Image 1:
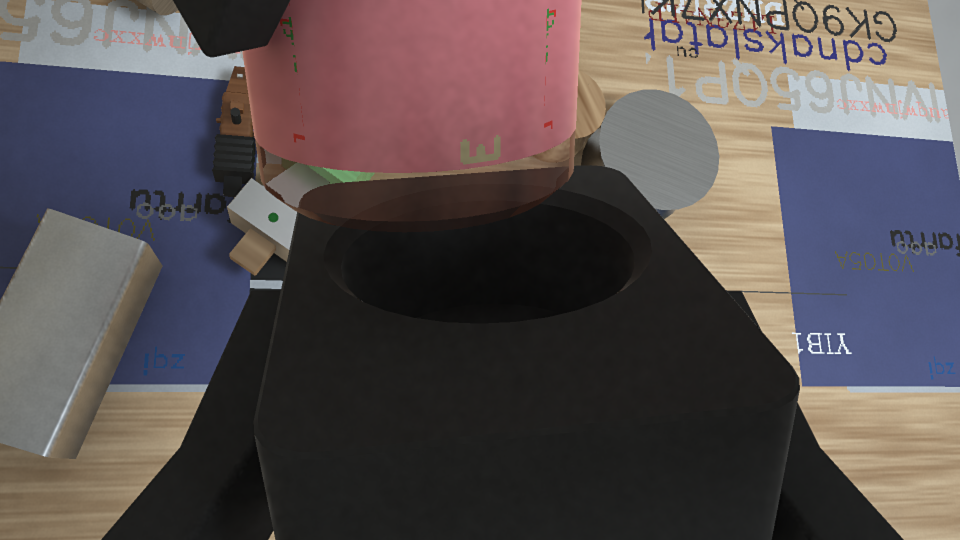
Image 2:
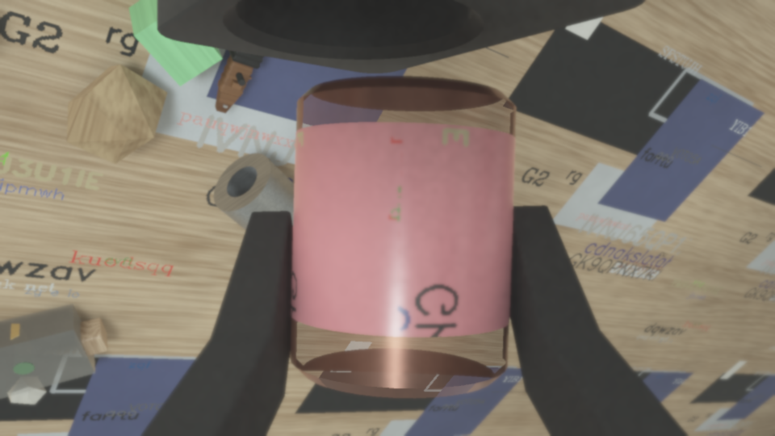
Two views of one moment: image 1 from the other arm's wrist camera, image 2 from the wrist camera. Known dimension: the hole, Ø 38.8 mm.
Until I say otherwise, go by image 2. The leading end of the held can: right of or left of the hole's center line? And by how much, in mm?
Right, 8.8 mm

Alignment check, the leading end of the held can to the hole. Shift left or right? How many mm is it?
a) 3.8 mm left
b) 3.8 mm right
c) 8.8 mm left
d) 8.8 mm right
c
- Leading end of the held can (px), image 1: (419, 178)
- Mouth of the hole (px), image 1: (487, 240)
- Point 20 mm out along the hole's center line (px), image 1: (482, 90)
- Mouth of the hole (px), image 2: (354, 29)
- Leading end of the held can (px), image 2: (406, 96)
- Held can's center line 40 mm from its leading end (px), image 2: (399, 328)
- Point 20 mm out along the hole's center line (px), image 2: (353, 149)
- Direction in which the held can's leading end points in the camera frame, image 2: [0.03, -1.00, -0.01]
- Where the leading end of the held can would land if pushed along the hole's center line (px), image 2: (406, 33)
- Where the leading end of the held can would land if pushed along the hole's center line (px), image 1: (425, 257)

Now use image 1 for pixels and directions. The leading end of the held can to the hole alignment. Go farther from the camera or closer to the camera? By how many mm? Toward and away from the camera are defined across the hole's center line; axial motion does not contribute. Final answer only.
Farther, 4.3 mm

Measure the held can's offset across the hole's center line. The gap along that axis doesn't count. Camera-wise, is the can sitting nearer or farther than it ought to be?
nearer

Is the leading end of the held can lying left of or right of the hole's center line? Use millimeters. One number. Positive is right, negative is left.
-8.1
